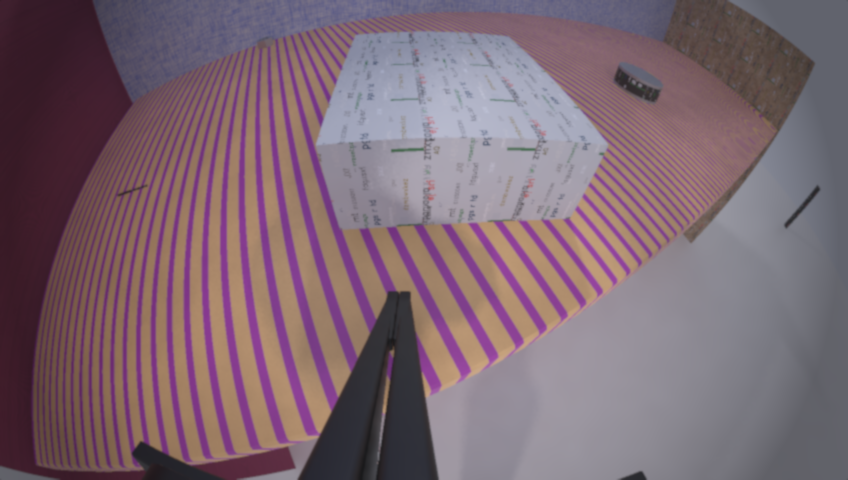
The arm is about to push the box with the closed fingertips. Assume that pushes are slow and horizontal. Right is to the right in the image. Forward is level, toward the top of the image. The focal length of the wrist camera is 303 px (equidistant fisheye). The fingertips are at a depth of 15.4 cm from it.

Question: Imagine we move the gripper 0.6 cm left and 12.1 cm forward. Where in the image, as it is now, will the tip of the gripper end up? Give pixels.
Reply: (399, 150)

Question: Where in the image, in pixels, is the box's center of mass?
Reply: (446, 101)

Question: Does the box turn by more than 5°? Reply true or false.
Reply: true
